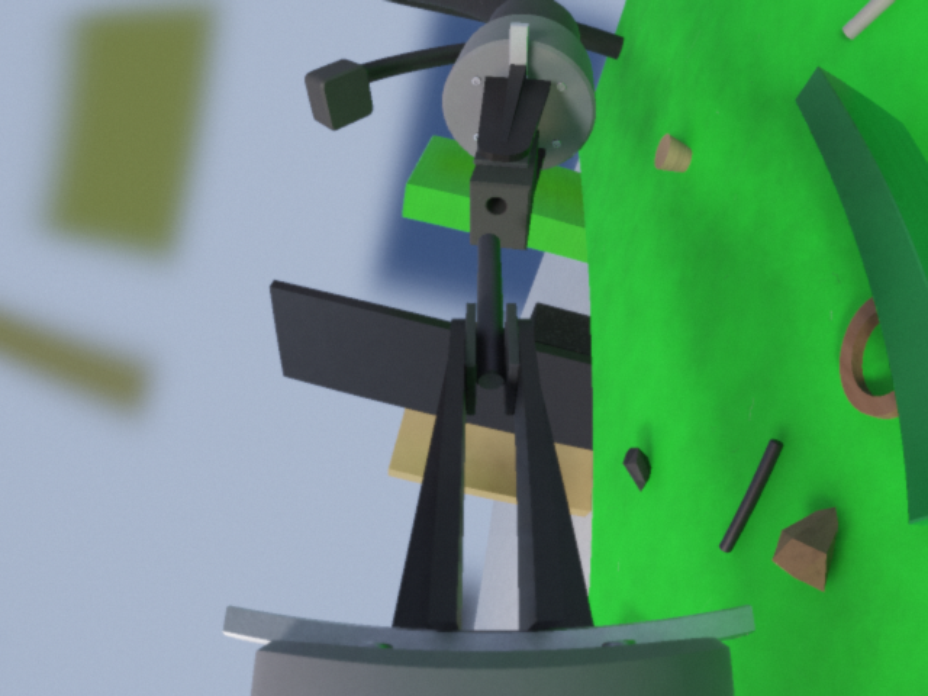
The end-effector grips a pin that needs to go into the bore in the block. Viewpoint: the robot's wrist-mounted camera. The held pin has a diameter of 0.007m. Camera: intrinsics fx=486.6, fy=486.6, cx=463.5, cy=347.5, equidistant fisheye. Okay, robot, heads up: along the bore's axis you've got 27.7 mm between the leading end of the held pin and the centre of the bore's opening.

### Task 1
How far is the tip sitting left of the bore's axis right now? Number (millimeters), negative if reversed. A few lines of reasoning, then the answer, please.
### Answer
Tip at (489, 241), bore at (496, 206)
Gap along the axis ≈ 27.7 mm
Pushed straight in, it lands at (499, 198)
Its miss has a component of 1.3 px right
Scale that way ≈ 2.78 px/mm
Offset = 1.3 / 2.78 = 0.5 mm
Answer: -0.5
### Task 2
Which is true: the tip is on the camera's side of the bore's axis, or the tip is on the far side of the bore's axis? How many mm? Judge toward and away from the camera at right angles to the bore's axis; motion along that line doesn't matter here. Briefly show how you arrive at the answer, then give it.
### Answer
Tip at (489, 241), bore at (496, 206)
Gap along the axis ≈ 27.7 mm
Pushed straight in, it lands at (499, 198)
Its miss has a component of 8.2 px towards the camera
Scale that way ≈ 2.35 px/mm
Offset = 8.2 / 2.35 = 3.5 mm
Answer: 3.5 mm to the camera's side
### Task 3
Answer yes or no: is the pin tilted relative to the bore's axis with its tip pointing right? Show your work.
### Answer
Tip at (489, 241)
50 mm back along its center line: (490, 362)
If it were straight, that would be at (459, 360)
The difference has a component of 30.6 px right
At about 4.19 px/mm, that's 30.6 / 4.19 = 7.3 mm
Its rear end leans asin(7.3 / 50) = 8° that way, so its tip points left
Answer: No
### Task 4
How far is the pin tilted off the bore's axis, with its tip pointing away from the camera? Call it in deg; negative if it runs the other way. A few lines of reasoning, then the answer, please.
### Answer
Tip at (489, 241)
50 mm back along its center line: (490, 362)
If it were straight, that would be at (459, 360)
The difference has a component of 4.1 px towards the camera
At about 2.72 px/mm, that's 4.1 / 2.72 = 1.5 mm
Its rear end leans asin(1.5 / 50) = 2° that way, so its tip points away from the camera
Answer: 2
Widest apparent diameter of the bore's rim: 21 px
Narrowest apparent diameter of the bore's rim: 18 px
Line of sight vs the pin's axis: 35°
